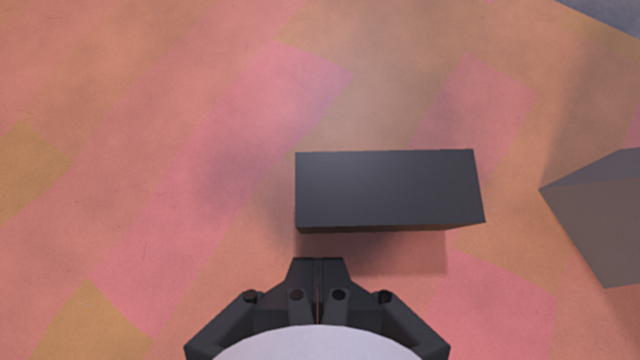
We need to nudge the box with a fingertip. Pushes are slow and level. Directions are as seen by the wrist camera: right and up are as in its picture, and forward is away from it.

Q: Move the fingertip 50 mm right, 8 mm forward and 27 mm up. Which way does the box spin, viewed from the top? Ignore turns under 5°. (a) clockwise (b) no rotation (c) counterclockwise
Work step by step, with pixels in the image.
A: The push goes from [317, 269] to [431, 202].
In the image, it goes mostly right.
The center of mass is at [378, 195]. Projected to the push's height, it's at [374, 199].
The push's line passes below the center of mass.
Pushing right, below the center of mass, turns it counterclockwise.
Answer: c

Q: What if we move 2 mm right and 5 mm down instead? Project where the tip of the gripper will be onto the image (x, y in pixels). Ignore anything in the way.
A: [323, 281]

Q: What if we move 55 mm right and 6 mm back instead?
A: [455, 273]
